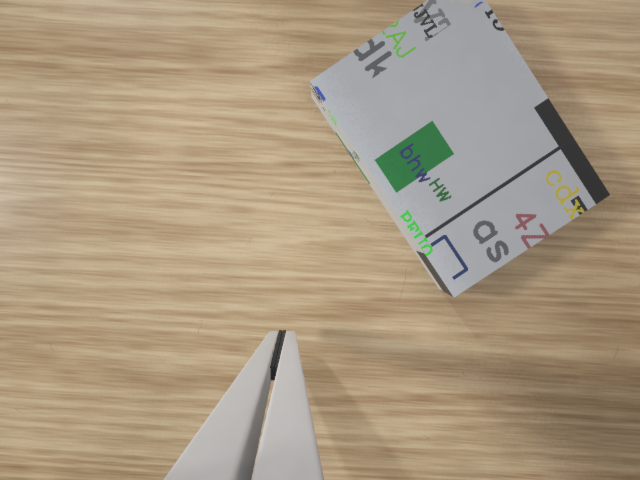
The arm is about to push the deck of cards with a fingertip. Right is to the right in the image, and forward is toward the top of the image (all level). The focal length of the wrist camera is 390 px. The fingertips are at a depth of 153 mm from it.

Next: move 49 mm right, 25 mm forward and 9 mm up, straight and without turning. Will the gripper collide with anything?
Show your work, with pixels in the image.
Path of the gripper's tip: [282, 336] to [413, 277]
Height above the table: 13 mm to 22 mm
Nothing is in the way.
Answer: No.
